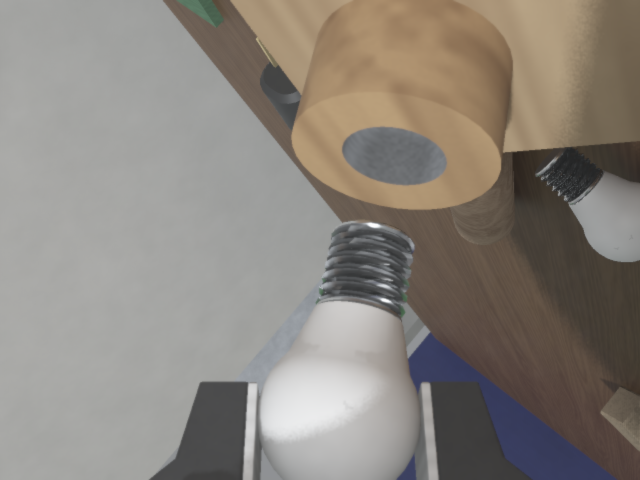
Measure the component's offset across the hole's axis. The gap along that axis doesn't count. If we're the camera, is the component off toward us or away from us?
away from us
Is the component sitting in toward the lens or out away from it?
out
